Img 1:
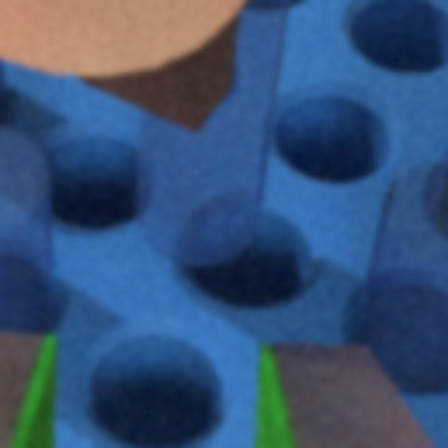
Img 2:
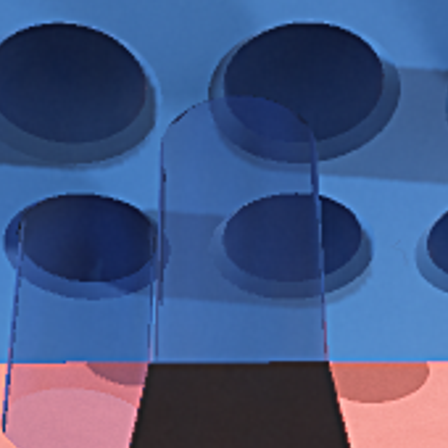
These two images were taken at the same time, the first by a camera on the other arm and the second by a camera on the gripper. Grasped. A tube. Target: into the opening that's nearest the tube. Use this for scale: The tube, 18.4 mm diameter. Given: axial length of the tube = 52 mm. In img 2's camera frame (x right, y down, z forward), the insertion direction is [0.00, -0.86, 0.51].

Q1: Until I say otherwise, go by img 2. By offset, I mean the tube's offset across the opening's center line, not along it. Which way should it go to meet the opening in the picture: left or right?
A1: Right

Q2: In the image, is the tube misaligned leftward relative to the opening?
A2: Yes

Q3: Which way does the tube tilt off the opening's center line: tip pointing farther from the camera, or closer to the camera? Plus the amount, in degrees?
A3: 0.0°

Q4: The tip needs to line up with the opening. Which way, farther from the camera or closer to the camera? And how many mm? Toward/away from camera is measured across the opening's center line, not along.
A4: Closer, 2.5 mm

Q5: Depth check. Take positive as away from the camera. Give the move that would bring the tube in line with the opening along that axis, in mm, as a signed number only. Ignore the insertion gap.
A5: -2.5

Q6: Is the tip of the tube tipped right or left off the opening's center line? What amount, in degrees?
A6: 0.0°
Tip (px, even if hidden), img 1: [198, 220]
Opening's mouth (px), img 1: [250, 249]
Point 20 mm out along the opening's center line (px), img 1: [261, 166]
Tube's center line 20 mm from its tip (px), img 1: [205, 134]
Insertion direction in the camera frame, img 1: [-0.03, 0.61, 0.79]
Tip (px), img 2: [238, 147]
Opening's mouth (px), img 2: [303, 96]
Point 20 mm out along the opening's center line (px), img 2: [310, 227]
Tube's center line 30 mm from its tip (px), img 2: [240, 358]
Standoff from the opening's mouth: 5.3 mm
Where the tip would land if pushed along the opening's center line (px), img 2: [237, 115]
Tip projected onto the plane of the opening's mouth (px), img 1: [197, 241]
